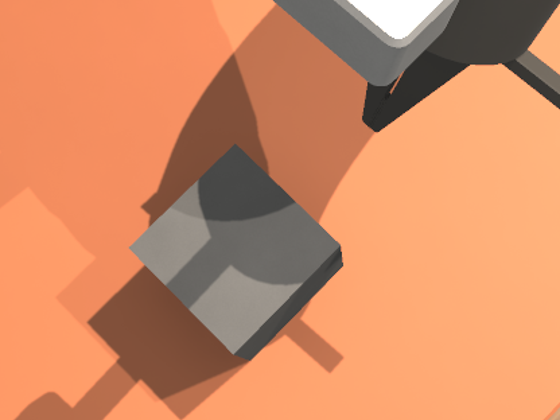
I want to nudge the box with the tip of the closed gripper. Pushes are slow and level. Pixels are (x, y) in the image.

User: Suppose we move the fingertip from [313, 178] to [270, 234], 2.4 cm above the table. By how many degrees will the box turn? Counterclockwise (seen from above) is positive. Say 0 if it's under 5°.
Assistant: 0
